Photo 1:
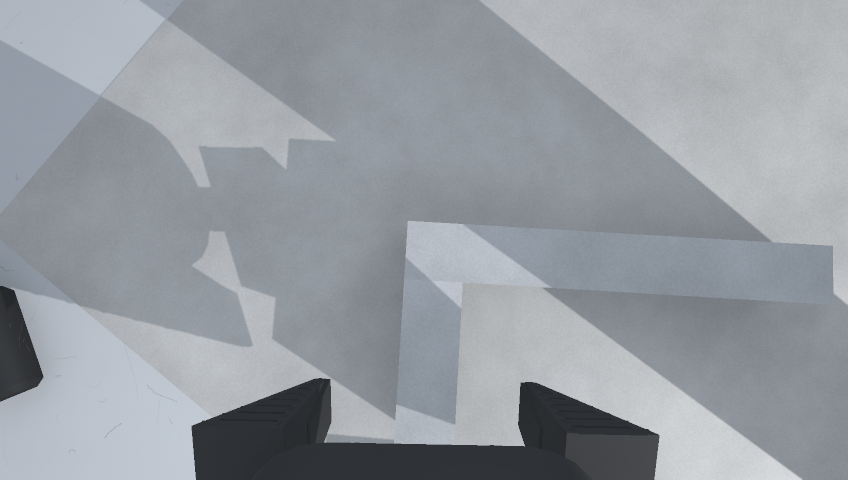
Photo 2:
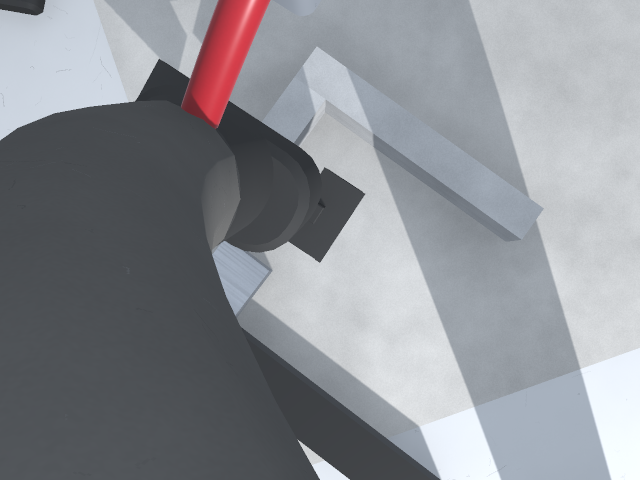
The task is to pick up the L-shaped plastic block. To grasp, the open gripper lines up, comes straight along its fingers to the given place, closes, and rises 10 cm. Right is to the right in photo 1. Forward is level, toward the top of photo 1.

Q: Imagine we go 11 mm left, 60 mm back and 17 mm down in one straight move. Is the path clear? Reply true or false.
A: false
